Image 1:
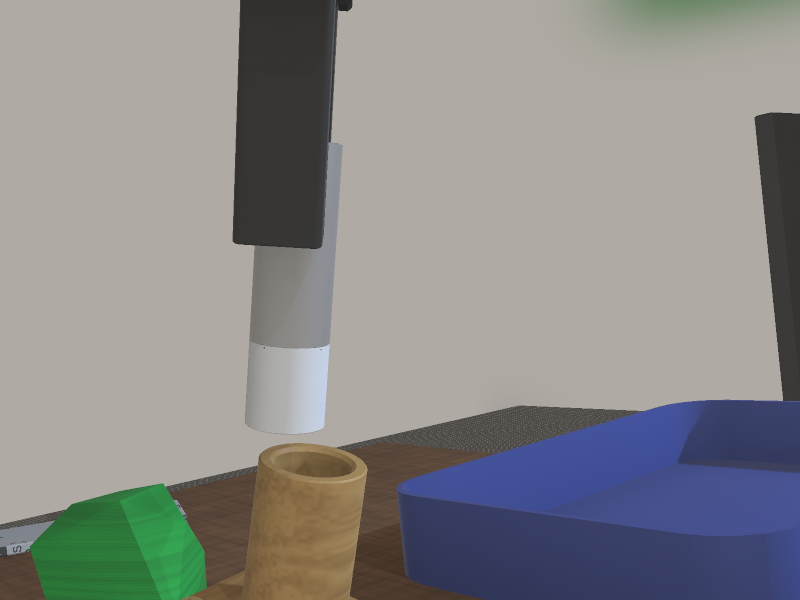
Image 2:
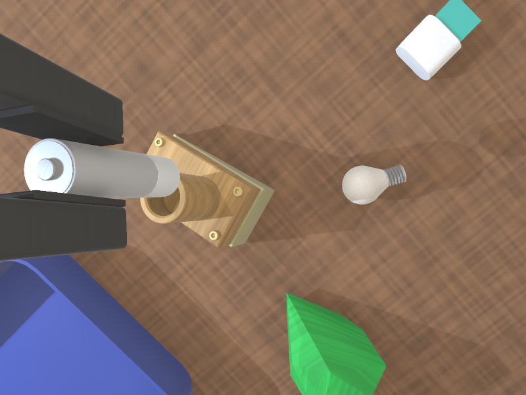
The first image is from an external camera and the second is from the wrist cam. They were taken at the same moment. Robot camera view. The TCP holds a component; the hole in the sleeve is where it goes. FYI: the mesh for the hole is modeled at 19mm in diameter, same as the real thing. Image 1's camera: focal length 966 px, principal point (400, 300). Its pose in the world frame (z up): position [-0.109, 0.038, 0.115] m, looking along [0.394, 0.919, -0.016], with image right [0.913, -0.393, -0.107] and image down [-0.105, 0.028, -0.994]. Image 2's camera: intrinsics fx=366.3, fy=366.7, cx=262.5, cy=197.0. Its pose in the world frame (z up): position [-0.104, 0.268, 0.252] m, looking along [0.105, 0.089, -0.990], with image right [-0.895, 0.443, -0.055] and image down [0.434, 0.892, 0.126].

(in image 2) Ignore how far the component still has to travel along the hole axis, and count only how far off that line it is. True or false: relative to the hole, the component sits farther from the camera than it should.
False

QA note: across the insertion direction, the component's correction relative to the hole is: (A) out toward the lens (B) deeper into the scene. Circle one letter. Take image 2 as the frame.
B

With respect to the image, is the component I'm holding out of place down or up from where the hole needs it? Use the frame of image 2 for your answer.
up

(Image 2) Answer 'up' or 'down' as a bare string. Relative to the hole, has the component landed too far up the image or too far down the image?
up

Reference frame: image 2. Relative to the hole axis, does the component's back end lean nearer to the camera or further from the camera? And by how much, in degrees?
Nearer, 4.0°

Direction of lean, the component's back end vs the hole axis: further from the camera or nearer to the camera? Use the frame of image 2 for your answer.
Nearer

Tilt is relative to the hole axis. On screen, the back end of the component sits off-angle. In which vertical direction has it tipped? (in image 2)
Down
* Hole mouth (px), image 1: (313, 461)
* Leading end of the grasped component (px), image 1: (284, 424)
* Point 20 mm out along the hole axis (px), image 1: (324, 381)
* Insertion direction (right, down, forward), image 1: [-0.14, 0.98, 0.17]
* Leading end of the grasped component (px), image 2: (162, 177)
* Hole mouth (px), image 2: (162, 197)
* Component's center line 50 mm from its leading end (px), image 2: (85, 172)
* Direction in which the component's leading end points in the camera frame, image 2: [0.24, -0.02, 0.97]
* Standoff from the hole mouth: 11 mm
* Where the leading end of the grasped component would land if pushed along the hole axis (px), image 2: (174, 178)
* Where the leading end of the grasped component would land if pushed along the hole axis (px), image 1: (279, 469)

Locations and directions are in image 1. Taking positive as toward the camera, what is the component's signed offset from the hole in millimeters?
+8 mm
